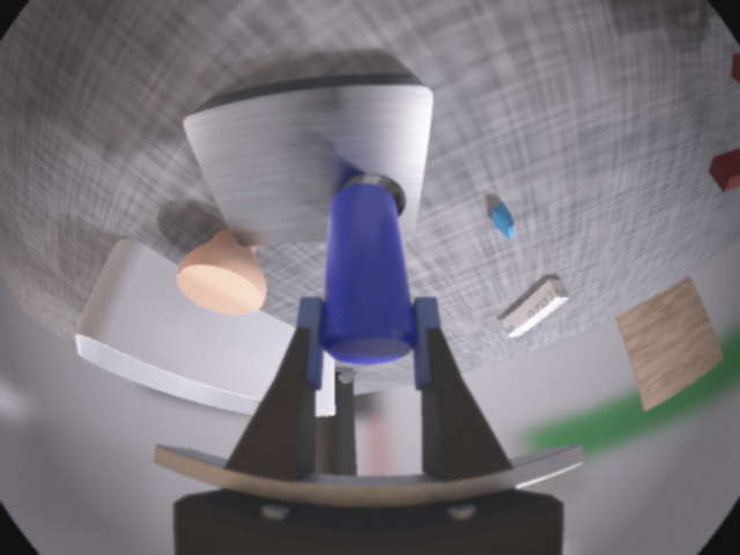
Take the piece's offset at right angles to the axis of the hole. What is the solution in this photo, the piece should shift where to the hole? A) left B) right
B
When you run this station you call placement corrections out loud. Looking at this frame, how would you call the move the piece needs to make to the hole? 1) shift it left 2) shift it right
2
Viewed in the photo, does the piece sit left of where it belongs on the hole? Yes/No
Yes
